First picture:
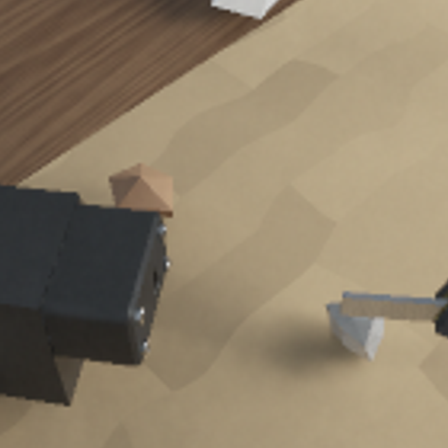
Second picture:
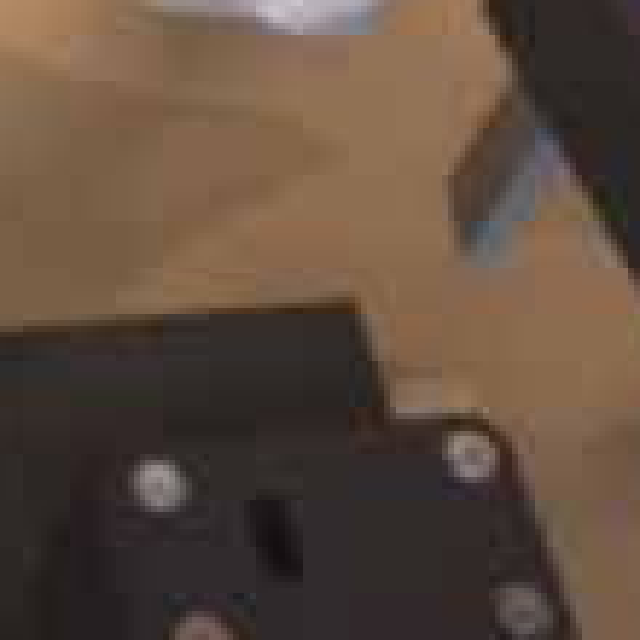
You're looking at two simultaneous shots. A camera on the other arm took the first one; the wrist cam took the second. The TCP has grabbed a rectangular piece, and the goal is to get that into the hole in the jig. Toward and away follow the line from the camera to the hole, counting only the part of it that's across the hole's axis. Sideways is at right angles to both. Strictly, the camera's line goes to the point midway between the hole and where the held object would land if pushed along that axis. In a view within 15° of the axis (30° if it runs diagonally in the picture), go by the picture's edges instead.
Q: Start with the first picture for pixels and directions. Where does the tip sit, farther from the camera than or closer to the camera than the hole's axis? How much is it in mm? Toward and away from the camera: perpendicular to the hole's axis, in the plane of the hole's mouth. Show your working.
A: The first picture: tip at (341, 303), hole at (156, 279)
The second picture: tip at (467, 223), hole at (273, 534)
Let g be the gap along the axis, d the offset away from the first picture's camera, and s the offset downward in the first picture
s ≈ 1.5 mm
In the first picture it looks 53.3 mm out along the axis: 0.98 g + 0.2 d = 53.3
In the second picture it looks -0.9 mm across the axis (right is positive): -0.99 d + 0.14 s = -0.9
Solving: g = 54.2 mm, d = 1.1 mm
Answer: Farther, 1.1 mm

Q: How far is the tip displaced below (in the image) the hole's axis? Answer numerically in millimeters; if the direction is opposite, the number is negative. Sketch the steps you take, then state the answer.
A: Tip at (341, 303), hole at (156, 279)
Gap along the axis ≈ 54.2 mm
Pushed straight in, it lands at (156, 284)
Its miss has a component of 4.9 px down in the image
Scale that way ≈ 3.4 px/mm
Offset = 4.9 / 3.4 = 1.4 mm
Answer: +1.4

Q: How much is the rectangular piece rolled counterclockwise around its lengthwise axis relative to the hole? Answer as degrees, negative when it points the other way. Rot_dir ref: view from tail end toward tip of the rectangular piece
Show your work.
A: Across its tip, its midline runs from (340, 311) to (342, 295)
Matched to the hole, that would run from (340, 309) to (342, 296)
So it's rolled about 9° clockwise
Answer: -9

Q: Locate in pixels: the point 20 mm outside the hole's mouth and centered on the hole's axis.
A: (223, 286)

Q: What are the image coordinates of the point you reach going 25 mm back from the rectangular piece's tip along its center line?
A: (427, 310)

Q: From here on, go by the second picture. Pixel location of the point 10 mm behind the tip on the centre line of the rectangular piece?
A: (510, 157)

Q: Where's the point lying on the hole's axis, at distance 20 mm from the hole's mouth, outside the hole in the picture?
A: (338, 438)

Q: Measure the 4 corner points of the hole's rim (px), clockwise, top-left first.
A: (242, 495), (279, 491), (305, 574), (267, 578)

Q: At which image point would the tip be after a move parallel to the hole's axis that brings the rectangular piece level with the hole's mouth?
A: (273, 516)

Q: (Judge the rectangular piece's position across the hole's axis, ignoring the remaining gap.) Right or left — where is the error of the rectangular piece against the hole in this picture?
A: Left
